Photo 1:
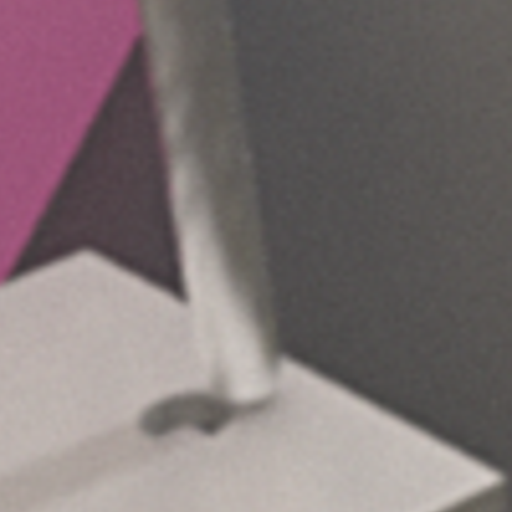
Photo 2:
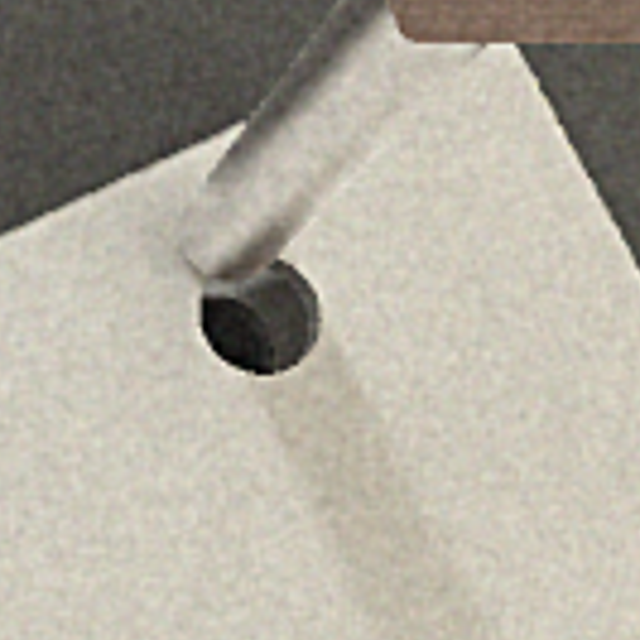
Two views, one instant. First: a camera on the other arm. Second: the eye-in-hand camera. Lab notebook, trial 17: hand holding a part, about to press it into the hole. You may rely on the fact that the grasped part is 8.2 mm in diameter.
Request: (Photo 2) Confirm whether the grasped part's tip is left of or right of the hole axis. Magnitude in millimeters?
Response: 3.0 mm left
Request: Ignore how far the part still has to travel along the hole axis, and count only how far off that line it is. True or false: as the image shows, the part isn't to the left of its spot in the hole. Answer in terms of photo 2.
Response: False
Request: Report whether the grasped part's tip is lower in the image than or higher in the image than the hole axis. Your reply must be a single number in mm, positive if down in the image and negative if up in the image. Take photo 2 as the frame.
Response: -6.3
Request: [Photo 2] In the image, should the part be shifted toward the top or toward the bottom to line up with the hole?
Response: Toward the bottom
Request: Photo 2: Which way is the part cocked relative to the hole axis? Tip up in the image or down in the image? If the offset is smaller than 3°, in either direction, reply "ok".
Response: ok
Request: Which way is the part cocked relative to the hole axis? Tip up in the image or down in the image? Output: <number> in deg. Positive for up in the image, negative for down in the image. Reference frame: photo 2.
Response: 1
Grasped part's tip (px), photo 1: (244, 383)
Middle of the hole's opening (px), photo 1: (187, 416)
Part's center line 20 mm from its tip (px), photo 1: (213, 196)
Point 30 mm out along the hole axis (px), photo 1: (139, 131)
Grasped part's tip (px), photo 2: (229, 232)
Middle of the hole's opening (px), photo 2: (260, 314)
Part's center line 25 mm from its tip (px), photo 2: (293, 158)
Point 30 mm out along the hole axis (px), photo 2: (359, 231)
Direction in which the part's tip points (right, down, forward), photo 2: [-0.39, 0.12, 0.91]
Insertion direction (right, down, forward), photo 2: [-0.43, 0.14, 0.89]
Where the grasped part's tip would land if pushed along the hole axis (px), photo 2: (226, 235)
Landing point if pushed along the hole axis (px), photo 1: (246, 393)
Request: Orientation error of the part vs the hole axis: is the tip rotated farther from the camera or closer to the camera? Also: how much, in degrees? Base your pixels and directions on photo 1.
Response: 2° closer
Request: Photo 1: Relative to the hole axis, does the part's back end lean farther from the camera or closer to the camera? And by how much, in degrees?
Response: 2° farther
